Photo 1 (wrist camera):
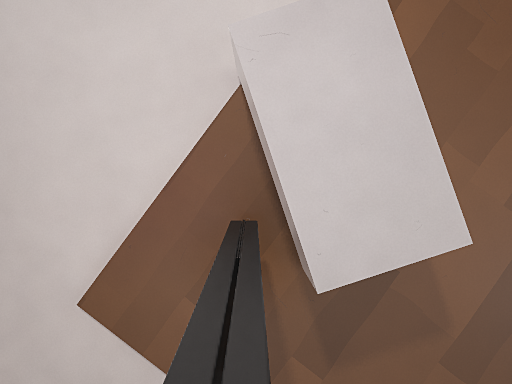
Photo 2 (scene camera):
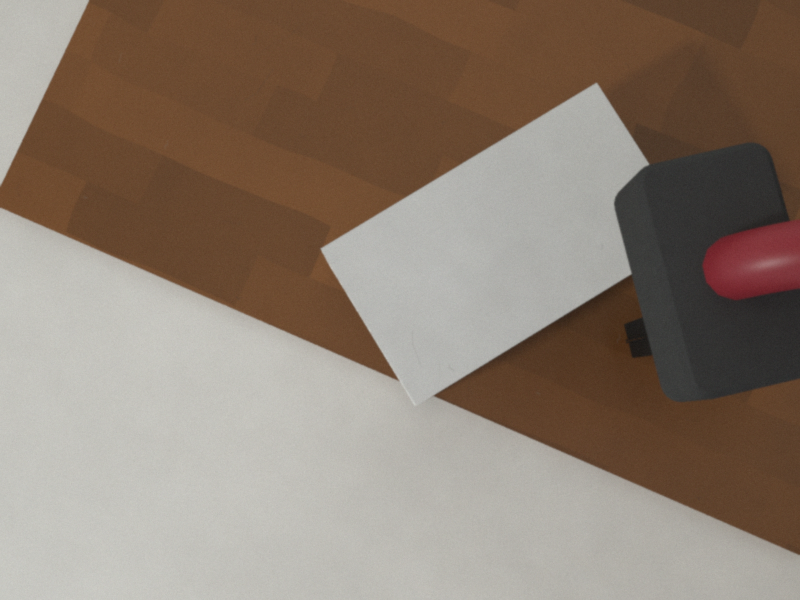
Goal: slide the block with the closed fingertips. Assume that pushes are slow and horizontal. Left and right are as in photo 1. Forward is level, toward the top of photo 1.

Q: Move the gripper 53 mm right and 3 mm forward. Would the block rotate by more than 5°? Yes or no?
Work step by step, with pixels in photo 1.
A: The push goes from [244, 234] to [356, 229].
In photo 1, it goes mostly right.
The center of mass is at [335, 142].
The push's line passes below the center of mass.
Pushing right, below the center of mass, turns it counterclockwise.
Answer: Yes

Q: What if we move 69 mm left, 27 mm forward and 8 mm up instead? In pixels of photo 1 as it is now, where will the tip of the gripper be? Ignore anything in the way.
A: [92, 176]
